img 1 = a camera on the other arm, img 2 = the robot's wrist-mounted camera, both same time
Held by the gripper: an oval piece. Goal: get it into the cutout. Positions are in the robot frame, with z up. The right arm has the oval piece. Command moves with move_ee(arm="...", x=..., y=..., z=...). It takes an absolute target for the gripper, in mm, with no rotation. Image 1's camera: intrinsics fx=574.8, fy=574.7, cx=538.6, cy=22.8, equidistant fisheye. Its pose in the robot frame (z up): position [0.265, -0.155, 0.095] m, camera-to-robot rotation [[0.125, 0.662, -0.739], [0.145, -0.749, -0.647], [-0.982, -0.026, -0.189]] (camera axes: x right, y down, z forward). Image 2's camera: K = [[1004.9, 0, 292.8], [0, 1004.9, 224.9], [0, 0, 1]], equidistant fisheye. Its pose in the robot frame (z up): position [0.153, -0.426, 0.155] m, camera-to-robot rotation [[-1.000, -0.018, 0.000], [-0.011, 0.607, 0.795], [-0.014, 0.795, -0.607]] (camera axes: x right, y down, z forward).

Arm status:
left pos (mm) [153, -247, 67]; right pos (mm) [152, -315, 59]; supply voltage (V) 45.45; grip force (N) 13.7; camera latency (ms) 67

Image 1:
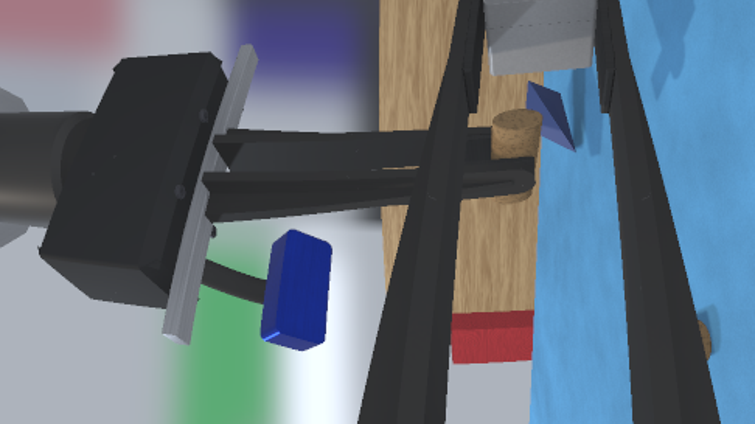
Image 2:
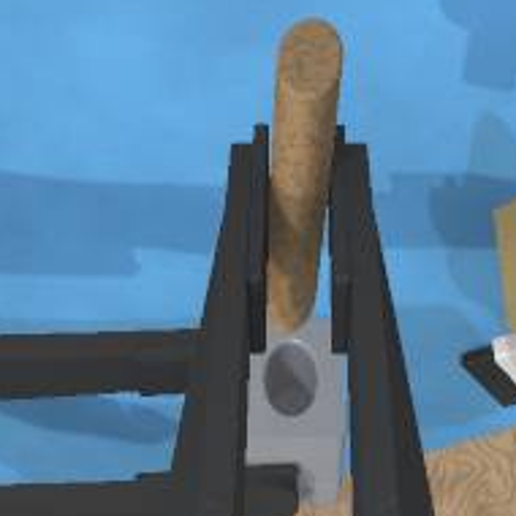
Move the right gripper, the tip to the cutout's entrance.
move_ee(arm="right", x=152, y=-284, z=57)

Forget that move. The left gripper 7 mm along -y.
move_ee(arm="left", x=153, y=-254, z=67)
